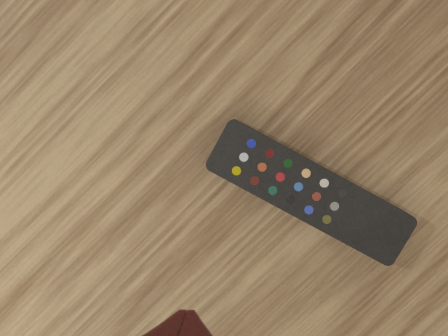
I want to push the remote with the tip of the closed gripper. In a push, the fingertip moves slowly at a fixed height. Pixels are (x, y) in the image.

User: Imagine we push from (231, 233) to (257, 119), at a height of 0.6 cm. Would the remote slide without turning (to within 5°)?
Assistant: No.
